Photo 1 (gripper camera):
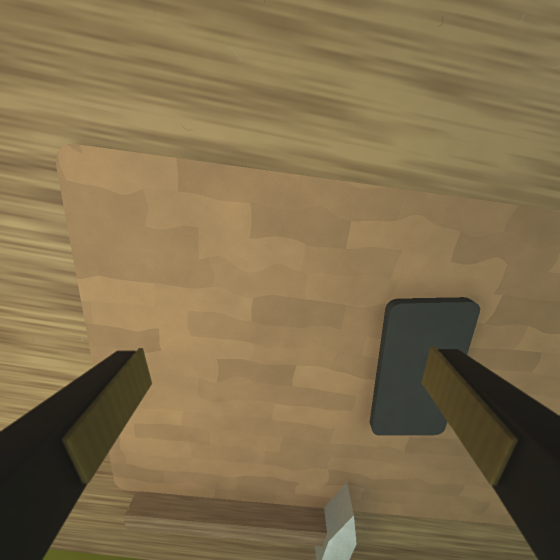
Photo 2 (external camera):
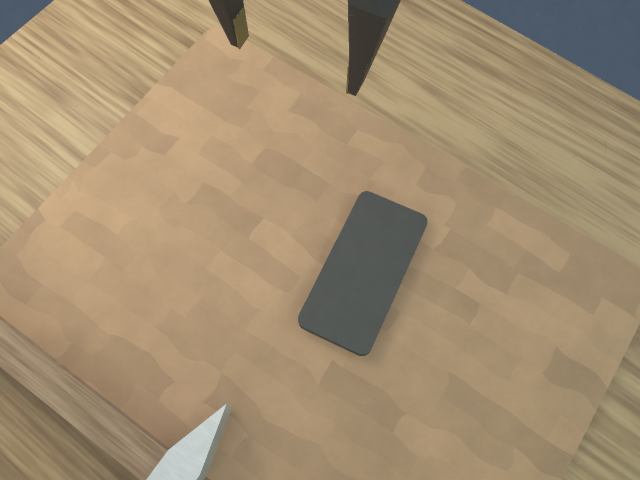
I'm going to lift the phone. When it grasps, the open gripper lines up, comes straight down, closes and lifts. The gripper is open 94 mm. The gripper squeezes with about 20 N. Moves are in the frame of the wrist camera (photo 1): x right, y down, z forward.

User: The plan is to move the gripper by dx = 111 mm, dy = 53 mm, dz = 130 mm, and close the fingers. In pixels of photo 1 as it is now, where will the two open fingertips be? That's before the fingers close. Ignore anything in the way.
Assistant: [357, 377] and [469, 376]

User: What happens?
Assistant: It's held firmly, and lifts cleanly.
